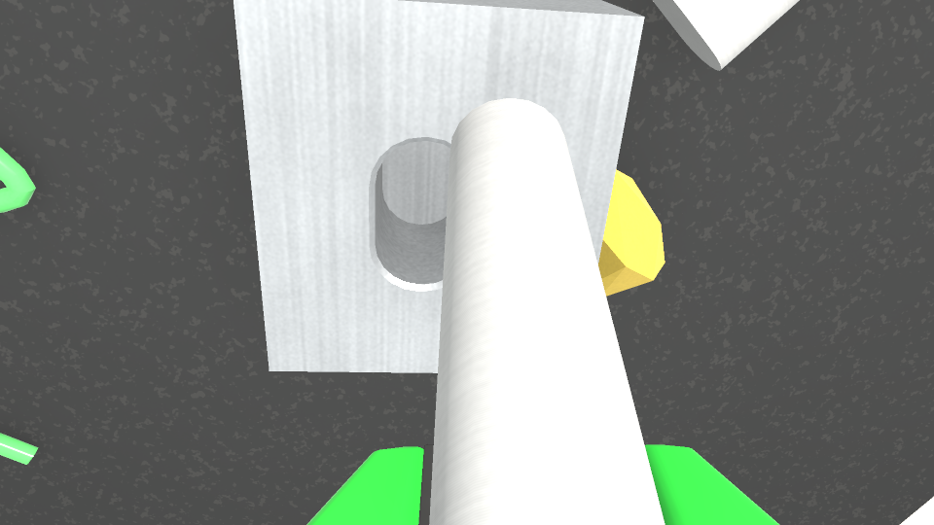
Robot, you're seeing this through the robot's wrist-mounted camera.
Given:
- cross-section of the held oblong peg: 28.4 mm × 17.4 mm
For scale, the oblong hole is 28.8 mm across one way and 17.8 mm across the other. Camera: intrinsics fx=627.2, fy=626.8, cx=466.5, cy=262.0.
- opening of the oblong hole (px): (423, 219)
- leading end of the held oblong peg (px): (507, 184)
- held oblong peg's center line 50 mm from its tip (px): (531, 463)
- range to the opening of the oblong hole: 11.5 cm
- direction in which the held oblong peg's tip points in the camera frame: [0.01, -0.62, 0.79]

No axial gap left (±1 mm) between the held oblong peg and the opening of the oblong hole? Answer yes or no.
no
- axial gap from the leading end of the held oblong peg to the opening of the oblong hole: 14.2 mm
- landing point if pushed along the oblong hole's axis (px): (497, 155)

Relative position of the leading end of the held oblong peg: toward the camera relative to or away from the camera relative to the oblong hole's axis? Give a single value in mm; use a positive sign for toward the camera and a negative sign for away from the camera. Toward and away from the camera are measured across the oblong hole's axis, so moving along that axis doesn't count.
9.7

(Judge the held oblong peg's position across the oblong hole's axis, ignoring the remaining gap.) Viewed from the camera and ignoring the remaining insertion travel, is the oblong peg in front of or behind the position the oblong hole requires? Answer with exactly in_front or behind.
in_front

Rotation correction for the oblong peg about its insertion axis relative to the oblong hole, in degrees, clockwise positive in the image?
+5

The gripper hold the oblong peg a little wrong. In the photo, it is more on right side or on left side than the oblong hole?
Right side

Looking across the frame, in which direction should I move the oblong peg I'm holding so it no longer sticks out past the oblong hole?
To the left.

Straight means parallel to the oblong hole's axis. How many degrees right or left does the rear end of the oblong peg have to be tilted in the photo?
6° right.

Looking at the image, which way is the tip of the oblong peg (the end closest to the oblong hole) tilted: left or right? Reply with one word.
right

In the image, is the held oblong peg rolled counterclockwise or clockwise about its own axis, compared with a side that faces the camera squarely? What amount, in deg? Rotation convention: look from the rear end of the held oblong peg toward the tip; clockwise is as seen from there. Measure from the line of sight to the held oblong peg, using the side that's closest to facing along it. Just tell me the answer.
clockwise, 5 degrees

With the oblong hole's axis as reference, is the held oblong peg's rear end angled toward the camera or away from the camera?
away

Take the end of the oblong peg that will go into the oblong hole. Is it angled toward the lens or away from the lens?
Toward the lens
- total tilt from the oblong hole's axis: 11 degrees
